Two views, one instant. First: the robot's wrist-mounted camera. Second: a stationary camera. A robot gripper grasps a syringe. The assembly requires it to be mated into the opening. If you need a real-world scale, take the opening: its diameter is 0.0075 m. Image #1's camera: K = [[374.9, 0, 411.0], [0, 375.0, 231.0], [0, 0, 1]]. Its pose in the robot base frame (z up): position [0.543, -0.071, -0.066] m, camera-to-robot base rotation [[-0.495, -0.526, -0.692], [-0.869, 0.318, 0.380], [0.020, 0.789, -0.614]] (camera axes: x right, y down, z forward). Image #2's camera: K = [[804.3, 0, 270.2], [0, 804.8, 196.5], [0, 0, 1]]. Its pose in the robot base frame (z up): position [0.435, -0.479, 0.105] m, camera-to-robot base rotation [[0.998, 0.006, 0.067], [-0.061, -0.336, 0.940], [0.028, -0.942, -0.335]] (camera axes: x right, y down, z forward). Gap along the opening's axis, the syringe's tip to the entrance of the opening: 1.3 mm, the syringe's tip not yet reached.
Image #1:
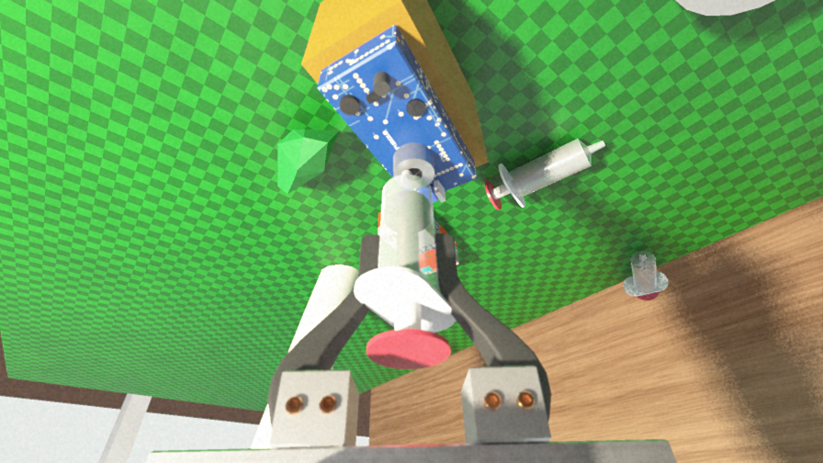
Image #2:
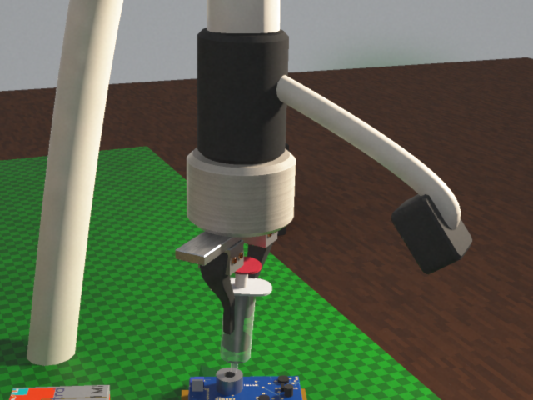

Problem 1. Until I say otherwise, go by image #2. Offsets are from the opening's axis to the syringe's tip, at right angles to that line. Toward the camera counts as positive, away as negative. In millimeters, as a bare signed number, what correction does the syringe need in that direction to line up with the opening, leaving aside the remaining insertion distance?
1.8

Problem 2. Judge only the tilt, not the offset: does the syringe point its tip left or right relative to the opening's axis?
left

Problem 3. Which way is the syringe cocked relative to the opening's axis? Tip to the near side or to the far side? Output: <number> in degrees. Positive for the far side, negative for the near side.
1

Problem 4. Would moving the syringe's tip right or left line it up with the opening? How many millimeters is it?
2.8 mm left

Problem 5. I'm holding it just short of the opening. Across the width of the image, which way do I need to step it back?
To the left.
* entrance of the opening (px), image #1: (413, 174)
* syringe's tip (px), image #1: (407, 173)
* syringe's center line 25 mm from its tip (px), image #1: (407, 216)
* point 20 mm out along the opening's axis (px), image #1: (415, 209)
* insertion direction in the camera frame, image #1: [-0.02, -0.79, 0.61]
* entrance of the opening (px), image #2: (229, 374)
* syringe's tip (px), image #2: (233, 371)
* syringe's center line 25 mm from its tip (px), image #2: (236, 338)
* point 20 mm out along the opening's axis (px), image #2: (229, 347)
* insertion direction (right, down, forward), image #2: [-0.03, 0.94, 0.34]
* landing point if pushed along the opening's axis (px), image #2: (233, 373)
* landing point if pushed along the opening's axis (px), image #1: (407, 171)

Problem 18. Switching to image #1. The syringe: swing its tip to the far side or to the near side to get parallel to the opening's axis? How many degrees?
3° to the near side

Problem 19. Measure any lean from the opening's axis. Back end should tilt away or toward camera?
away
